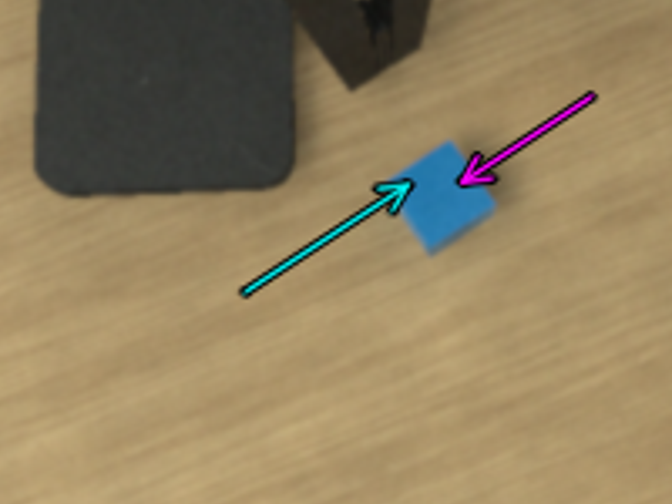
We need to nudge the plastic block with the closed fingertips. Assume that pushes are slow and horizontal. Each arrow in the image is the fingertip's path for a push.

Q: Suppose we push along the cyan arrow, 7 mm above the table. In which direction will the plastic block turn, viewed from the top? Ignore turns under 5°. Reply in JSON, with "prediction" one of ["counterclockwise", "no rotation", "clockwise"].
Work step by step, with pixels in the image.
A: The push goes from (245, 292) to (407, 185).
In the image, it goes mostly right.
The center of mass is at (440, 199).
The push's line passes above the center of mass.
Pushing right, above the center of mass, turns it clockwise.
Answer: {"prediction": "clockwise"}
